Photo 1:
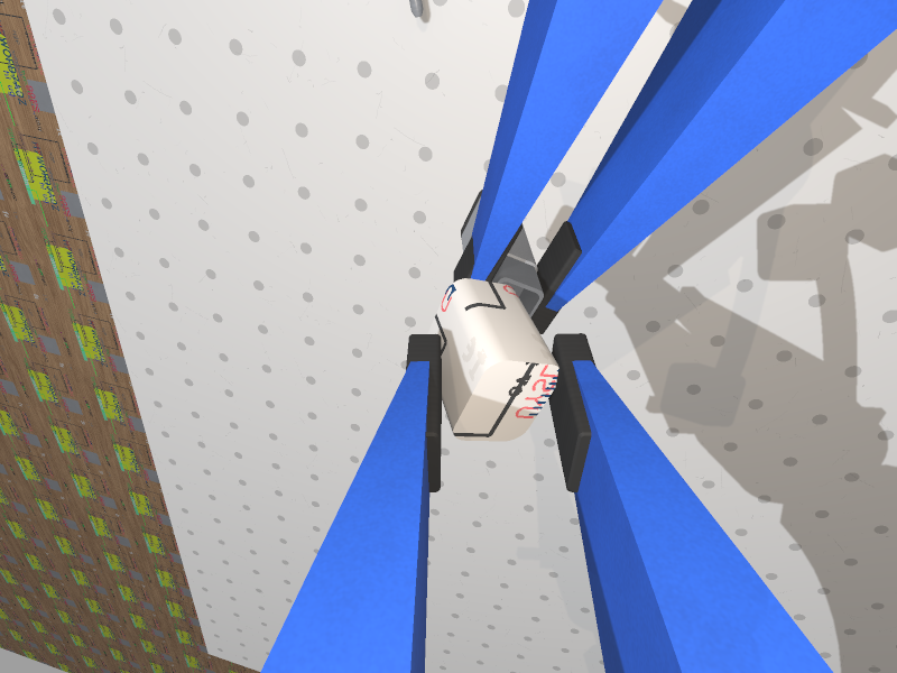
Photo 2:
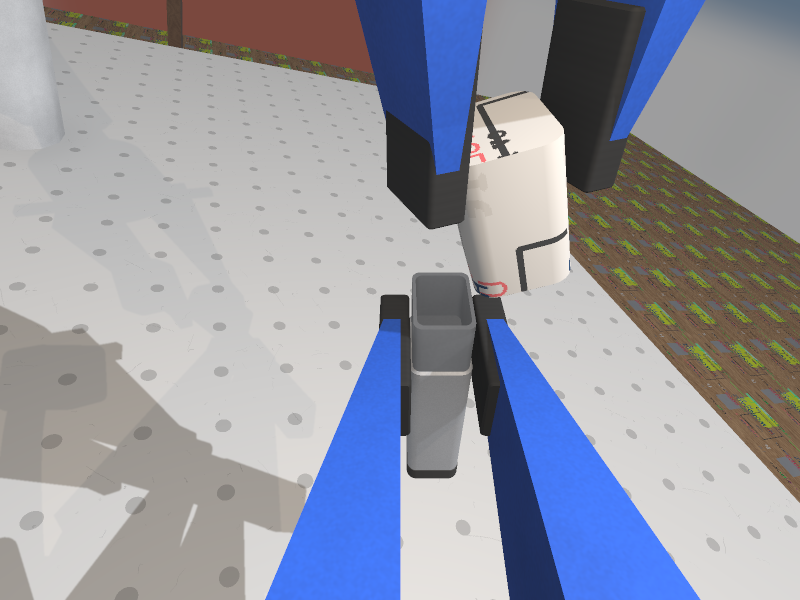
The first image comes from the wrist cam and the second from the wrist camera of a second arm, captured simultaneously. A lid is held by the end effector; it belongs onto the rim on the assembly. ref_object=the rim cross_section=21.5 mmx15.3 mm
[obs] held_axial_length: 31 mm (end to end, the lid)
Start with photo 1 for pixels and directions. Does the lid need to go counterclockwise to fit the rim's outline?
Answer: No
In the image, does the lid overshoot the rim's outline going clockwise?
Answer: No.
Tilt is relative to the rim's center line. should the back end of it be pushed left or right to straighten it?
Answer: left
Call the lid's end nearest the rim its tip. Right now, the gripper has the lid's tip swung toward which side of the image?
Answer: Left
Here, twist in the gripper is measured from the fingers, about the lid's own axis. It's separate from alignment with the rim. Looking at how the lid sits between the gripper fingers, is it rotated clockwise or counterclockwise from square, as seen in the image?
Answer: Clockwise
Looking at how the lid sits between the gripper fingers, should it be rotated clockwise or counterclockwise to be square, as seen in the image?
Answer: Counterclockwise
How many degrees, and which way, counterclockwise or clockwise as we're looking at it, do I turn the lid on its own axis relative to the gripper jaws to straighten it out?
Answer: 22 degrees counterclockwise
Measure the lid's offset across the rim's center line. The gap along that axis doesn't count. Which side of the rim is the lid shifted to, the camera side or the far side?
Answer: The camera side, 10 mm.
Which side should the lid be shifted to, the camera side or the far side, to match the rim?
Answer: The far side, 10 mm.
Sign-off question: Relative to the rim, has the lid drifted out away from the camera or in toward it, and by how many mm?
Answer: In toward the camera, 10 mm
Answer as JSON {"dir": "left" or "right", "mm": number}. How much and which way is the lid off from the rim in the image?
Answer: {"dir": "left", "mm": 12}
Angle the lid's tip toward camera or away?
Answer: away
